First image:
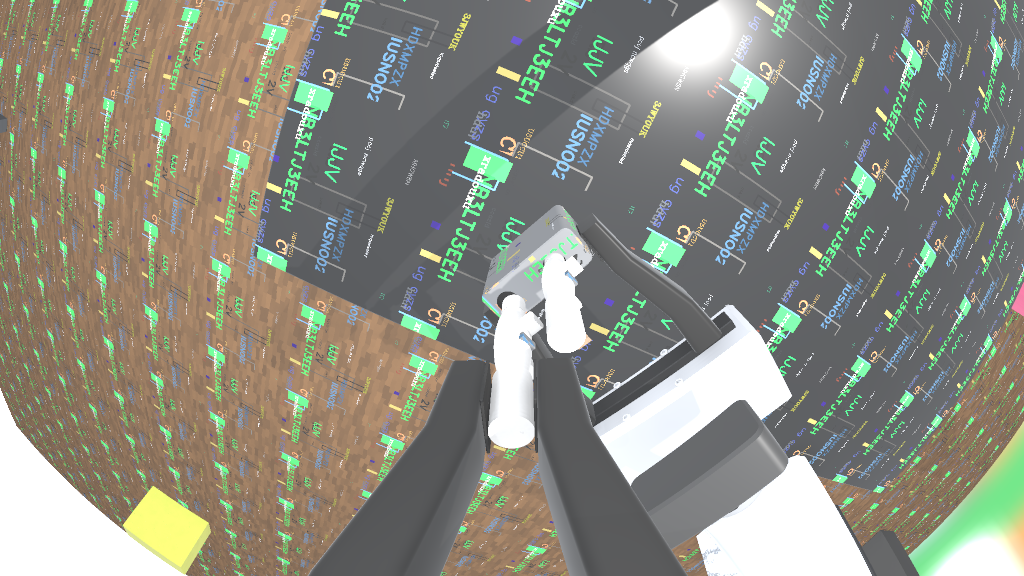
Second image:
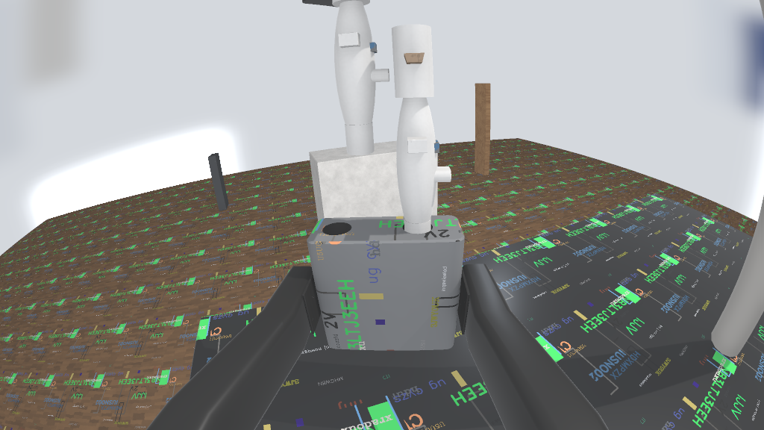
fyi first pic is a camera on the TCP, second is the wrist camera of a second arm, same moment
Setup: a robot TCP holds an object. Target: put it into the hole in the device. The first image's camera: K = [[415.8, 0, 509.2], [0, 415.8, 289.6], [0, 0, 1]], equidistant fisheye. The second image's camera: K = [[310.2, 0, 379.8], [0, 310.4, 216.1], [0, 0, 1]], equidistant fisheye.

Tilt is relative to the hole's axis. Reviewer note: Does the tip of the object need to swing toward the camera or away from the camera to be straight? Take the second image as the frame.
The tip needs to swing 2° toward the camera.
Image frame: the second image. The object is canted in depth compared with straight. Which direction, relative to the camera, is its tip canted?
Away from the camera
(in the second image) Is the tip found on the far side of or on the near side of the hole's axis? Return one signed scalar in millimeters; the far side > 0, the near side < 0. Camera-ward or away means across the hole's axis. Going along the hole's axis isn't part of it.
3.2
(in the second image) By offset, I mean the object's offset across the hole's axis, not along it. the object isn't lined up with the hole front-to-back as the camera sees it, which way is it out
back, away from the camera
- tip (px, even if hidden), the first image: [513, 304]
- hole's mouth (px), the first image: [508, 301]
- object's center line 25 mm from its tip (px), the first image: [513, 340]
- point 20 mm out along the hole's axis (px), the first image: [505, 323]
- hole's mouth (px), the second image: [336, 228]
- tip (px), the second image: [360, 152]
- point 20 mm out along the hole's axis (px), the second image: [329, 168]
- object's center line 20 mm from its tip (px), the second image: [356, 87]
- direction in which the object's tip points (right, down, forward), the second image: [0.05, 0.90, 0.43]
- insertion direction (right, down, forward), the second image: [0.06, 0.92, 0.40]
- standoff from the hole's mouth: 23.5 mm
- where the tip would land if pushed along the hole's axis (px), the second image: [366, 221]
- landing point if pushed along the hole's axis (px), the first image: [515, 280]
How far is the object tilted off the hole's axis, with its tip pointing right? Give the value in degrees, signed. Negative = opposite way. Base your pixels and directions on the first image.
-2
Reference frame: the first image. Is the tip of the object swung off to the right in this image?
No.
